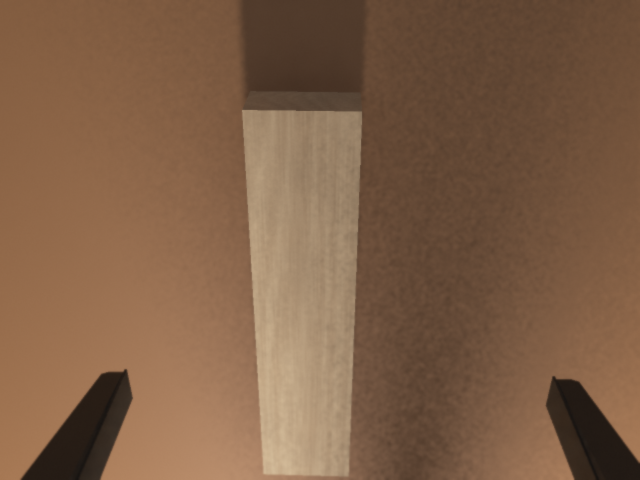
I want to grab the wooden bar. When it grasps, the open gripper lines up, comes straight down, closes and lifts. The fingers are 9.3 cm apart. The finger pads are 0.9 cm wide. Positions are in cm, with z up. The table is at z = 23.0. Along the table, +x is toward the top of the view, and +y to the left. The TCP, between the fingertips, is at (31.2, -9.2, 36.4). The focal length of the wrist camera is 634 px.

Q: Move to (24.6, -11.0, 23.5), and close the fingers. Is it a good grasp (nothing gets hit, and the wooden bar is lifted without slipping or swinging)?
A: No

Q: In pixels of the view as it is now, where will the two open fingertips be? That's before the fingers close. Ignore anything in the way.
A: (275, 297) and (482, 300)

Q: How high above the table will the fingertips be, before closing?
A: 0.5 cm
